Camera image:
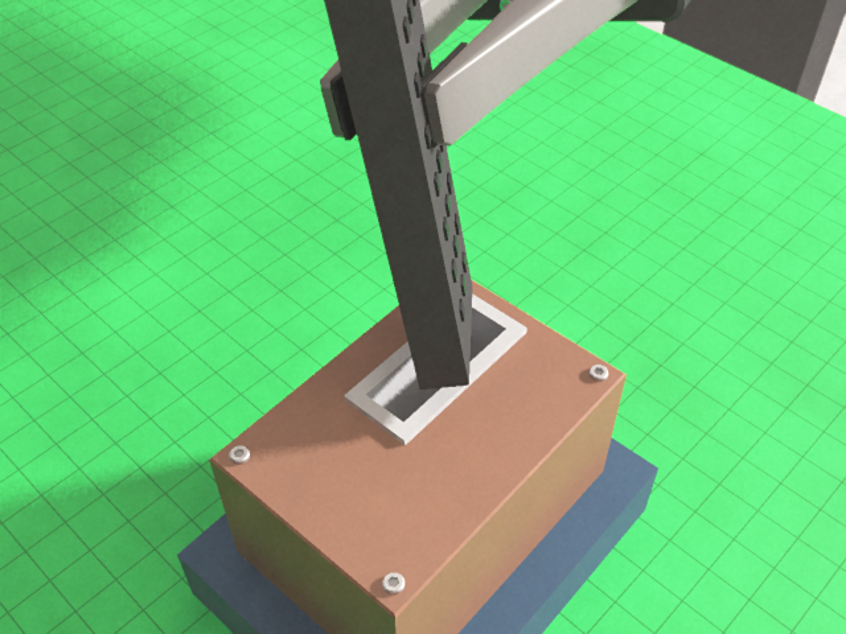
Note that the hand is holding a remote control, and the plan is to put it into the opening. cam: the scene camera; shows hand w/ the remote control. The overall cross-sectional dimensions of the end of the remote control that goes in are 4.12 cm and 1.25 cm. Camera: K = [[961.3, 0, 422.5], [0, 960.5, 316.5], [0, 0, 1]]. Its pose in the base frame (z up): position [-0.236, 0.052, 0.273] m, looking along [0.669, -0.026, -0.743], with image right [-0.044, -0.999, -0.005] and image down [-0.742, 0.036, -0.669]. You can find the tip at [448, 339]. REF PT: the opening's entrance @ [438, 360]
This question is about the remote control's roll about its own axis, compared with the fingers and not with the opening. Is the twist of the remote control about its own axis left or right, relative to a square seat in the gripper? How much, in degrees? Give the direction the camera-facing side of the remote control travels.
right, 23 degrees

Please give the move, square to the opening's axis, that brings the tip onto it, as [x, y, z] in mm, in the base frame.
[-3.5, 3.0, 0.0]

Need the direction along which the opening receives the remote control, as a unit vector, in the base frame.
[0.00, 0.00, -1.00]

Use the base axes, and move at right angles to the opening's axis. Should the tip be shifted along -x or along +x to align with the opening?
-x

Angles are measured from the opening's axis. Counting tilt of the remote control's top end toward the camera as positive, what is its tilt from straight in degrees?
-10°

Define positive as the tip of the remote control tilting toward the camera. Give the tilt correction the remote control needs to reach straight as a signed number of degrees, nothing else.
-10

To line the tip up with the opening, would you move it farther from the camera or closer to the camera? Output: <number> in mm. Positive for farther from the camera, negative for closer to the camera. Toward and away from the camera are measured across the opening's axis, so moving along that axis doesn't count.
-3.7

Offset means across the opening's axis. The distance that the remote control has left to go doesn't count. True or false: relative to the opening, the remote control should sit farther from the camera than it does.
False

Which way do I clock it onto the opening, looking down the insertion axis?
Clockwise
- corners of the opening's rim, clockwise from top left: [365, 394], [469, 305], [506, 328], [403, 422]
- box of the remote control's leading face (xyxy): [426, 294, 468, 389]
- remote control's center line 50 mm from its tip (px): [413, 176]
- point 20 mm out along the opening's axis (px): [438, 310]
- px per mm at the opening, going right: 3.7
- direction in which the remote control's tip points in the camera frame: [0.18, 0.78, 0.60]
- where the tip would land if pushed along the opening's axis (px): [448, 350]
